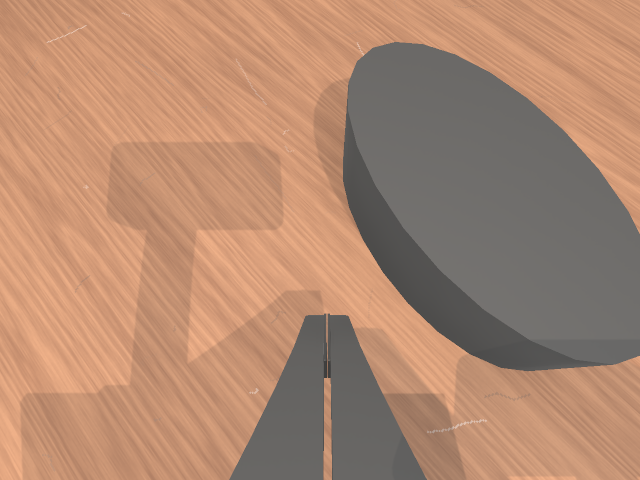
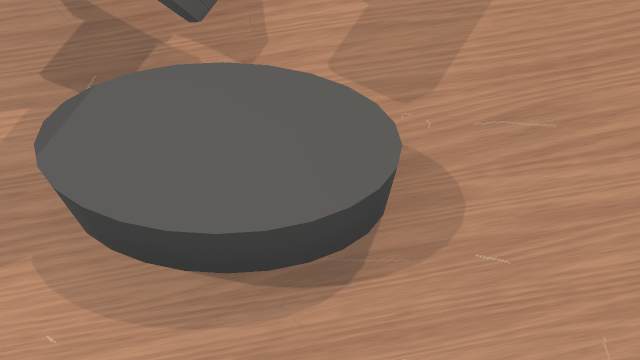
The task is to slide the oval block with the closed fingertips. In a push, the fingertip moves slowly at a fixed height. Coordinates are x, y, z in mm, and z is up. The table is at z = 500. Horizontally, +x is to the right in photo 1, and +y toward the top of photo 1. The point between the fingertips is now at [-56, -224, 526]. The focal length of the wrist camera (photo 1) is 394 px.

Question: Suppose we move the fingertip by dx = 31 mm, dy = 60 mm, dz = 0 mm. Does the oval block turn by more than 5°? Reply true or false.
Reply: true

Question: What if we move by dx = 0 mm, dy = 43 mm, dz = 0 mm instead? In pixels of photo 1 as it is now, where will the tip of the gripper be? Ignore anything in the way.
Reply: [326, 181]

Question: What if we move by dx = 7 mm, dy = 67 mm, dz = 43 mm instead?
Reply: [357, 1]
